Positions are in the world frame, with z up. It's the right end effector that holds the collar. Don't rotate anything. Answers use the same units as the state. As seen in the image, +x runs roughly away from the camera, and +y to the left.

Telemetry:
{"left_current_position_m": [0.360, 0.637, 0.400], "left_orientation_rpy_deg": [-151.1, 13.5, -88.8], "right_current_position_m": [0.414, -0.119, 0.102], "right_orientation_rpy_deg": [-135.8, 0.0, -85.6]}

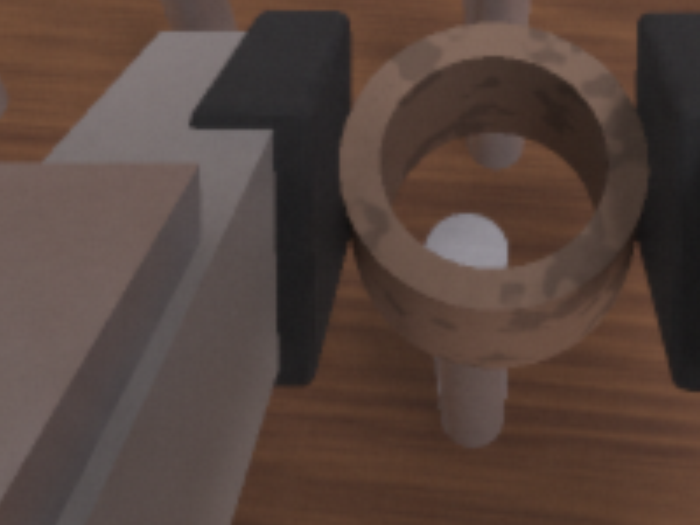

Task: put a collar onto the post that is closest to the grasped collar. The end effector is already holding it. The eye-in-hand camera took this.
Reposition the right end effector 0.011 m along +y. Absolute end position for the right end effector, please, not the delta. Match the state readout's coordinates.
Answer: [0.414, -0.108, 0.102]

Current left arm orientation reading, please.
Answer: [-151.1, 13.5, -88.8]
